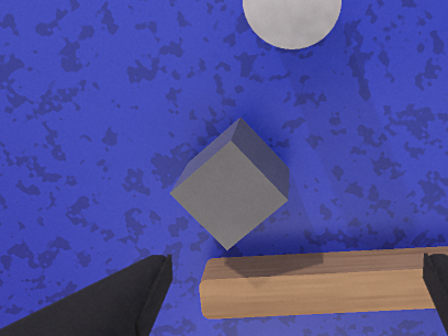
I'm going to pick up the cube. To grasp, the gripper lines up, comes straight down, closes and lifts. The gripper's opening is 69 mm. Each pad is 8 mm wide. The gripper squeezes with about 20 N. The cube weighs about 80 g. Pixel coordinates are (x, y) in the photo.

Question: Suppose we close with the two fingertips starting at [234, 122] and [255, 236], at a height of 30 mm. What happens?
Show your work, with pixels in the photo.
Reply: Way in: clear.
The fingers overlap it by 15 mm from their tips.
Width at the pads: 54 mm
Once gripped, the pads press on it about 15° from head-on.
Weight: about 80 g
Center of mass: [234, 179], 9 mm horizontally from the middle of where it's gripped
The pads can hold that.
Answer: It's held firmly, and lifts cleanly.
